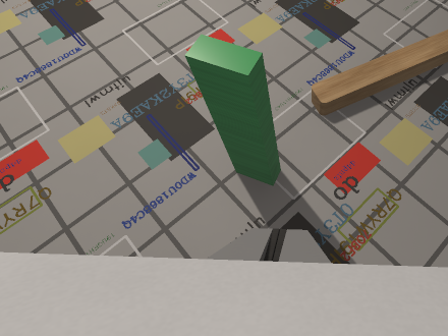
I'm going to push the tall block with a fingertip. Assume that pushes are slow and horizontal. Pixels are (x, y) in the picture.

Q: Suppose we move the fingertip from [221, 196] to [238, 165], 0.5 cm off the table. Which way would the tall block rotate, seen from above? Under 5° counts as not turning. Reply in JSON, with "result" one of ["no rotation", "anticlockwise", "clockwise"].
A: {"result": "clockwise"}
